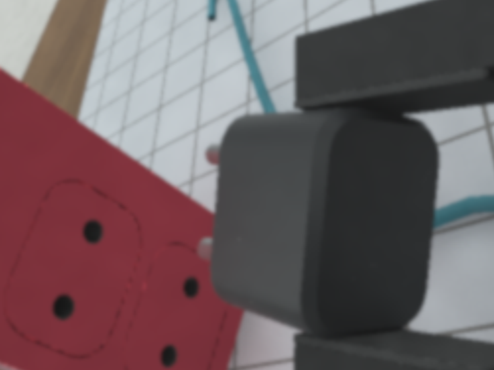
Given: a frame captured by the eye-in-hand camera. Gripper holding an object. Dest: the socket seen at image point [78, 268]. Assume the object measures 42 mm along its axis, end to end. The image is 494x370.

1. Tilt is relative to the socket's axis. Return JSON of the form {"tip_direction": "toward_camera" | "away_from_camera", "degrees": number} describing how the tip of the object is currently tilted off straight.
{"tip_direction": "away_from_camera", "degrees": 8}
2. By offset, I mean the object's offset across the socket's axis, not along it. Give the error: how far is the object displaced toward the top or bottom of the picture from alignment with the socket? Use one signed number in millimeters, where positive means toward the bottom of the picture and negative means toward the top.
-14.2 mm
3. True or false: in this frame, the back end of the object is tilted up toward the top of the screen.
False
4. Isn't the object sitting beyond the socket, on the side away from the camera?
Yes
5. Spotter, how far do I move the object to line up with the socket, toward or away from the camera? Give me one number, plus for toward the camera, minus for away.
+9.8 mm
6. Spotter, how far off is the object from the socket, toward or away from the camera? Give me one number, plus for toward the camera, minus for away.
-9.8 mm
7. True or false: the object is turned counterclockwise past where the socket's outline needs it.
True
